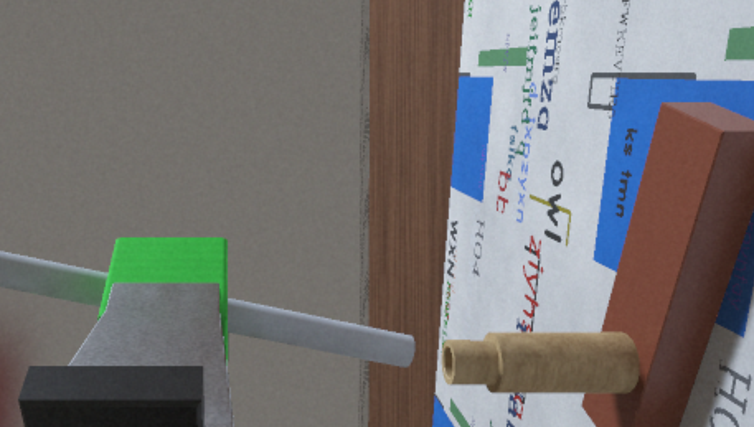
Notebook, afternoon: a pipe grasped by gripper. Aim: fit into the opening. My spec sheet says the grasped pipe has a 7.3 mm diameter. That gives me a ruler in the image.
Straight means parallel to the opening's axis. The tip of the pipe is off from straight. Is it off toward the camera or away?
away

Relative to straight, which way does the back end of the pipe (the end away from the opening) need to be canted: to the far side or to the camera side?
Far side

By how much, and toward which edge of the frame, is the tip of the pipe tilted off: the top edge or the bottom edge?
11° toward the bottom edge

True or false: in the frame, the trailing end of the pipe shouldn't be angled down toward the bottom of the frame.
False

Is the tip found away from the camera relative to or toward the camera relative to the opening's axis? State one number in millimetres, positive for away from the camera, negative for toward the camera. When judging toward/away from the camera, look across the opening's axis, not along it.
-24.0

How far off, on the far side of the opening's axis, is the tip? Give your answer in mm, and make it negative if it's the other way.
-24.0

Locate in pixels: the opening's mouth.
[448, 362]

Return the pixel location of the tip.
[407, 351]

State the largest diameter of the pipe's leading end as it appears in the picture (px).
32 px

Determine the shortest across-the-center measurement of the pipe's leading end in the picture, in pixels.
13 px

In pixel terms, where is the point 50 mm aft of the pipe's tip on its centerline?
[192, 307]

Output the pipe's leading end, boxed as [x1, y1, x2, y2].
[400, 335, 415, 367]

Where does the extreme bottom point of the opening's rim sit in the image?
[448, 377]

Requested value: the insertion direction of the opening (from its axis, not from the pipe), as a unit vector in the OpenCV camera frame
[1.00, 0.00, 0.00]

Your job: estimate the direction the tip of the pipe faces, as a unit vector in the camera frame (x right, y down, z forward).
[0.97, 0.21, 0.15]

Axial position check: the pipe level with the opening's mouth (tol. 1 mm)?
No

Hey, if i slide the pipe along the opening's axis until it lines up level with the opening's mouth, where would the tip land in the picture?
[479, 351]
